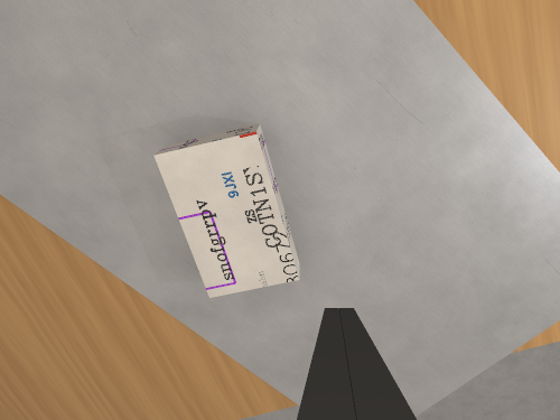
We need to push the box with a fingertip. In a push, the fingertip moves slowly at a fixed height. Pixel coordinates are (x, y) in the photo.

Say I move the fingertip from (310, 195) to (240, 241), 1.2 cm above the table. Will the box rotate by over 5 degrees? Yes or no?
Yes

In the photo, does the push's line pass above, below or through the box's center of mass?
Below it

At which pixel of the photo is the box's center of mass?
(233, 214)

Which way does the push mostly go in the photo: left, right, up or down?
left
